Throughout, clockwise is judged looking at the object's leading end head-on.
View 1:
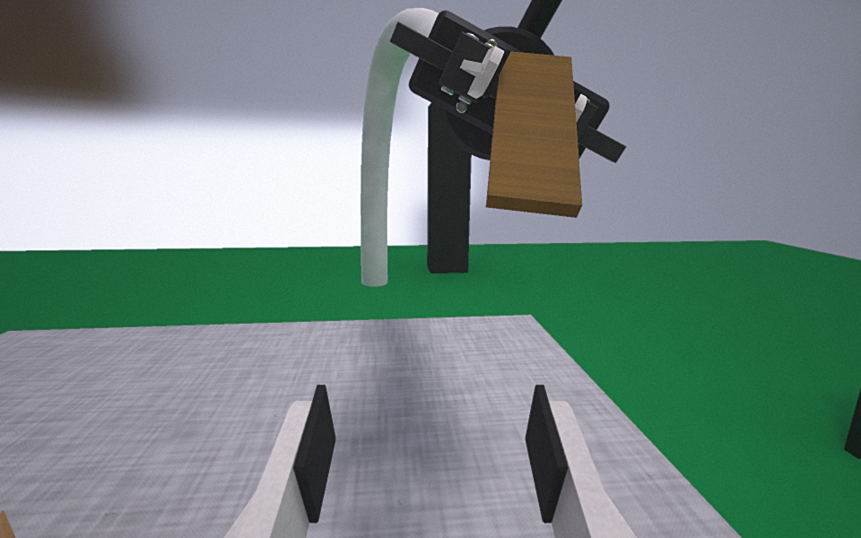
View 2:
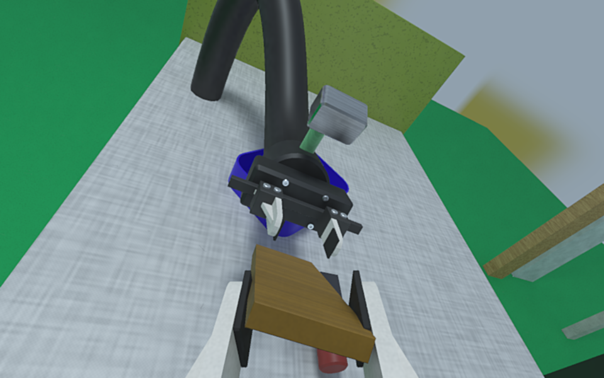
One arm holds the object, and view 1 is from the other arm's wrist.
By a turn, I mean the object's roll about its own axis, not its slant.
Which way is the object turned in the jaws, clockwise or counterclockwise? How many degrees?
Counterclockwise, 20°
